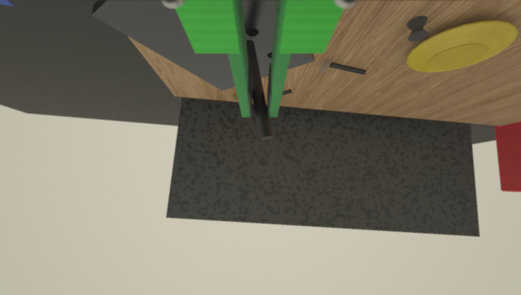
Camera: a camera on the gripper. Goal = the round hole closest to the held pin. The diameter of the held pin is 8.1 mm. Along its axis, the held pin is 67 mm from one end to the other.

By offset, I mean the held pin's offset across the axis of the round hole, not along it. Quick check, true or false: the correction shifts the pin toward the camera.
True
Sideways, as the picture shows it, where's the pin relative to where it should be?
Too far left
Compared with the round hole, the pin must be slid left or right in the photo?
Right
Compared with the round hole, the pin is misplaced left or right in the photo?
Left
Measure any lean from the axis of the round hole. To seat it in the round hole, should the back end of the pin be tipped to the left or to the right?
left
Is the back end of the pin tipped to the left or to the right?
right
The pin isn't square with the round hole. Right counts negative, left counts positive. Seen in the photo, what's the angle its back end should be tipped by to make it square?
10°
